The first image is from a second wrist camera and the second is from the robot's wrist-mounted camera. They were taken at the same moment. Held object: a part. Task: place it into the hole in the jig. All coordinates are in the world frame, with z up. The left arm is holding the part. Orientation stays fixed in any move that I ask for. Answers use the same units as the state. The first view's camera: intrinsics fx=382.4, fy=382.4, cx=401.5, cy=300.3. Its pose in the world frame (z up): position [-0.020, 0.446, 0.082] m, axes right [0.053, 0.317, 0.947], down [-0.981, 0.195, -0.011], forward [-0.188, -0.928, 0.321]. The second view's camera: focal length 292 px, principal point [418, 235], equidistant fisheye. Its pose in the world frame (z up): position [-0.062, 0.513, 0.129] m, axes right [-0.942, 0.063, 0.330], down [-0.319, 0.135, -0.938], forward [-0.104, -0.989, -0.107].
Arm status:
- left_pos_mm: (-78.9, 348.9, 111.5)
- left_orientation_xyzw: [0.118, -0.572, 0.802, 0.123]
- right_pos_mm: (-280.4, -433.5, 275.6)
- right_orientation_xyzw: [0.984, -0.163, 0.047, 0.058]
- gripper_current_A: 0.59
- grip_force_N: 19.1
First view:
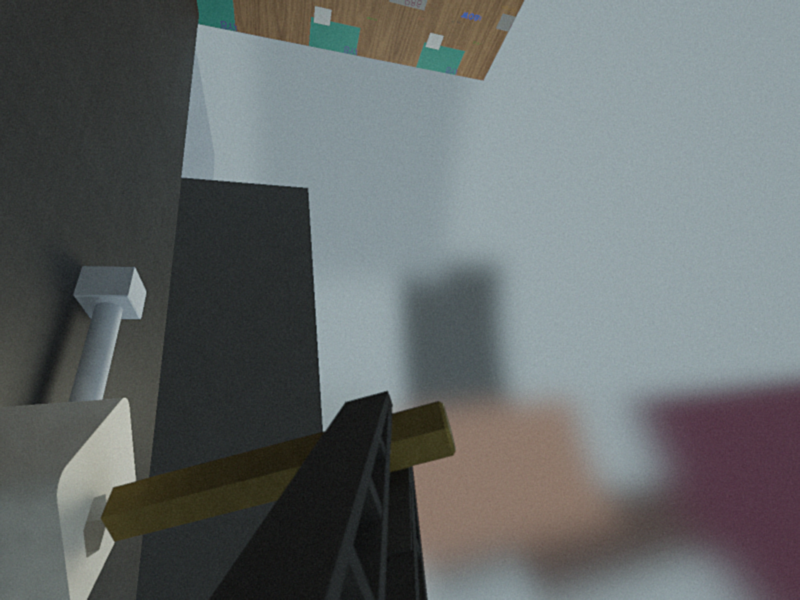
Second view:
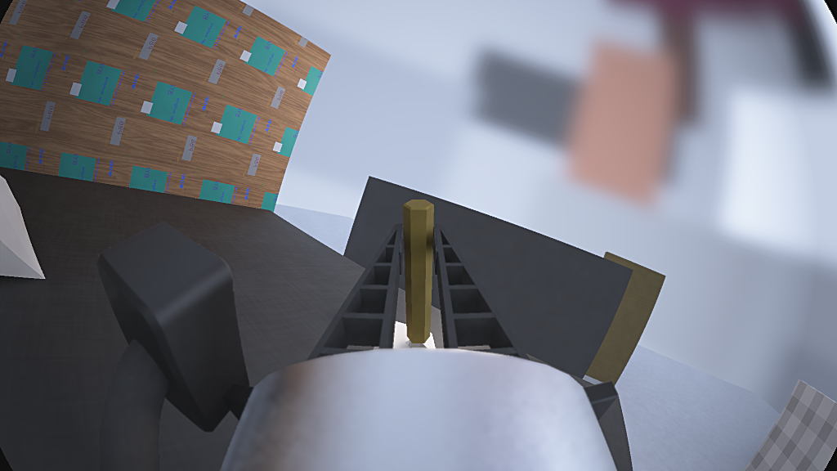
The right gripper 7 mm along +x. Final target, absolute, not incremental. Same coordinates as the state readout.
(-273.4, -433.5, 275.6)
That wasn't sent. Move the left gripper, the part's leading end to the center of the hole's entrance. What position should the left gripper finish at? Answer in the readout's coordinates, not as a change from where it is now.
(-78.9, 352.8, 106.6)
